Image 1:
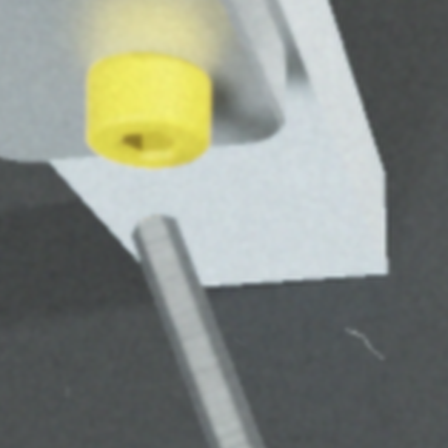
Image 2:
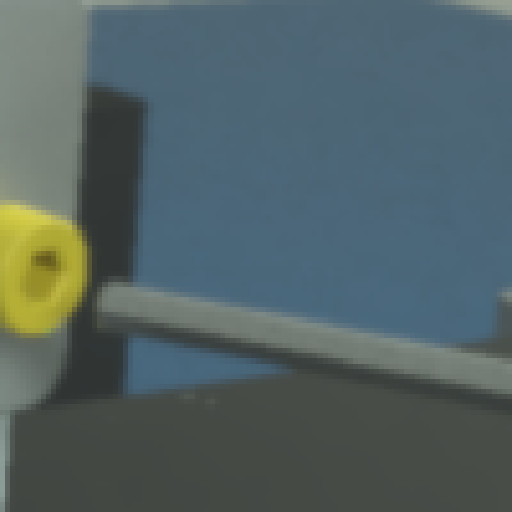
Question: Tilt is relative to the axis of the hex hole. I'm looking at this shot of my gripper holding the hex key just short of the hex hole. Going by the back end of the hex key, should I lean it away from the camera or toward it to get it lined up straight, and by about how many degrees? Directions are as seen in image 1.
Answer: Away from the camera, 6.5°
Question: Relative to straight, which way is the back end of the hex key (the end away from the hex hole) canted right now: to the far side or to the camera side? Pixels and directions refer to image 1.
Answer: Camera side
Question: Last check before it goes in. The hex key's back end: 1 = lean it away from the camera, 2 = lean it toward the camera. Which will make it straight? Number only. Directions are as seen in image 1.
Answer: 1
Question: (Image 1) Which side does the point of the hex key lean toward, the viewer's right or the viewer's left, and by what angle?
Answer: The viewer's left, 19.0°
